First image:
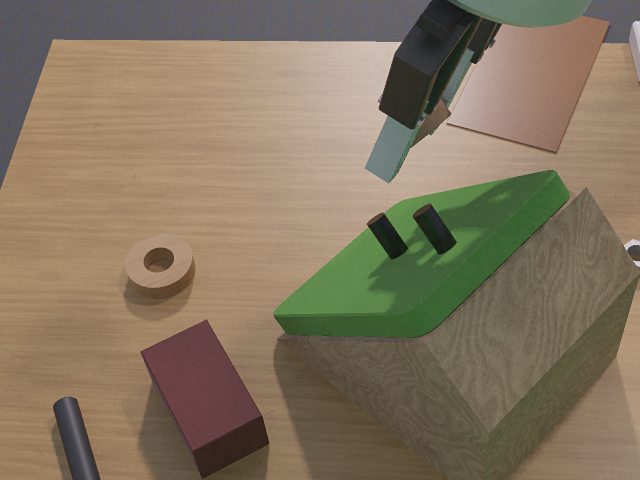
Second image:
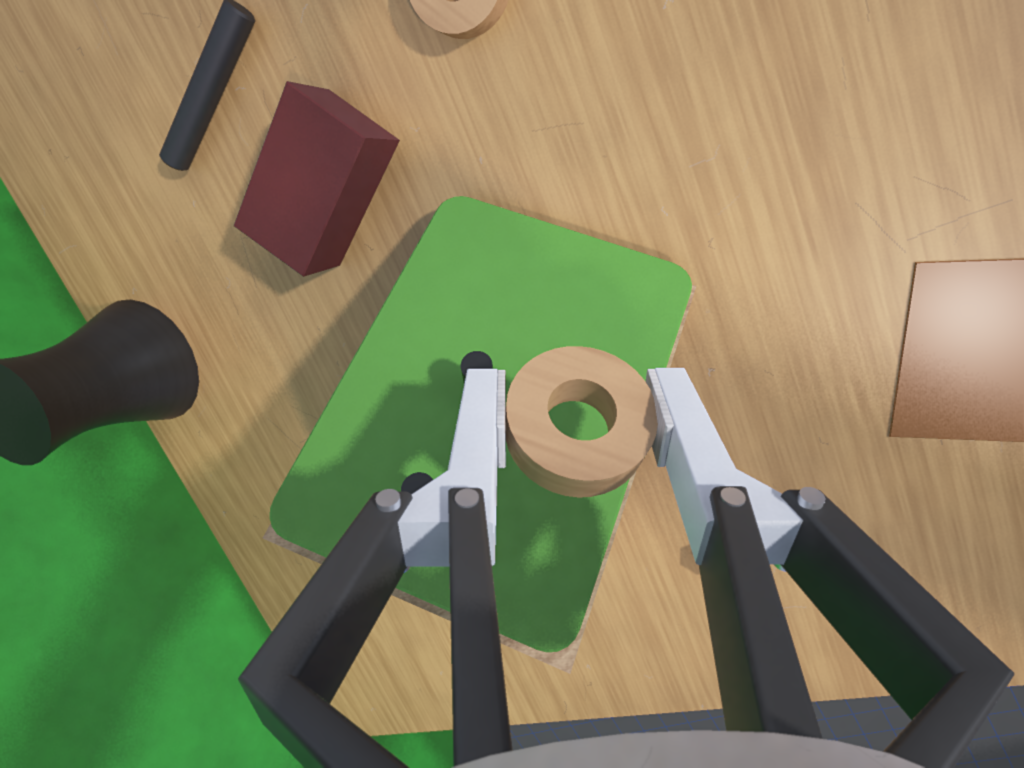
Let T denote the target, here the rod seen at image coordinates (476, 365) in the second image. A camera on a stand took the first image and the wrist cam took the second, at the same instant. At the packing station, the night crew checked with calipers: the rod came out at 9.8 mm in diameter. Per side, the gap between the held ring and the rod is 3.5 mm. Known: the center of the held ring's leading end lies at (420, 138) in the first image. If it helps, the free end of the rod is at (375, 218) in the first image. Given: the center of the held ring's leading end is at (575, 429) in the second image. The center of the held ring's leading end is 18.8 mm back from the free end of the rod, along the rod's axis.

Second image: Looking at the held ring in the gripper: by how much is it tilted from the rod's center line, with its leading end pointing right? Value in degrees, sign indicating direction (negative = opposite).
-3
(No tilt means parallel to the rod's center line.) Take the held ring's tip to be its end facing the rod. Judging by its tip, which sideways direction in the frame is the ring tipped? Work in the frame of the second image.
Left
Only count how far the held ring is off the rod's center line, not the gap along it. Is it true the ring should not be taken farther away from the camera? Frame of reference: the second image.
No
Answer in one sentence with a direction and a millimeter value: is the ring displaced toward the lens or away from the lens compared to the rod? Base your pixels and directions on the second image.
It is displaced 26.0 mm toward the lens.
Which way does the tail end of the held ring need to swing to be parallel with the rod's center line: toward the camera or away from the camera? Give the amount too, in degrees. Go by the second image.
toward, 8 degrees
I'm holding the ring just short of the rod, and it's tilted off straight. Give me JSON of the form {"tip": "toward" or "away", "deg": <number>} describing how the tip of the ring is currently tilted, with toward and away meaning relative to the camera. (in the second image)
{"tip": "toward", "deg": 8}
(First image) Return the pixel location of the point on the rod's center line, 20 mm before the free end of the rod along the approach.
(351, 184)
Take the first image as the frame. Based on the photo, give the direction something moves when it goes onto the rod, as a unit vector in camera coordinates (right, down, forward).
[0.57, 0.80, 0.22]
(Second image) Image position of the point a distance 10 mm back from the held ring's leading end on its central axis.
(581, 411)
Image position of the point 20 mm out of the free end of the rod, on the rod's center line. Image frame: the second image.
(472, 334)
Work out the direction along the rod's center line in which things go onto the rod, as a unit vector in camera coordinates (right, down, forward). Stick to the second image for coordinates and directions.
[0.00, 0.39, 0.92]
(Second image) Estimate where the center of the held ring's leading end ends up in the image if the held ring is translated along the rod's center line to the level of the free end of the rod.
(569, 450)
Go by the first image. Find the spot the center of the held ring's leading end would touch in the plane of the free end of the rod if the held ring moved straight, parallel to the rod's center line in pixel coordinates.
(442, 171)
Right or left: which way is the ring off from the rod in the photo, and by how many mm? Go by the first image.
Right, 38.1 mm
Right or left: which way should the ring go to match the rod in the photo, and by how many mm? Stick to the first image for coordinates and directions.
Left, 38.1 mm
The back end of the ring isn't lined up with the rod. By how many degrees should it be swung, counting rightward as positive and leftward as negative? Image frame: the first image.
+4°
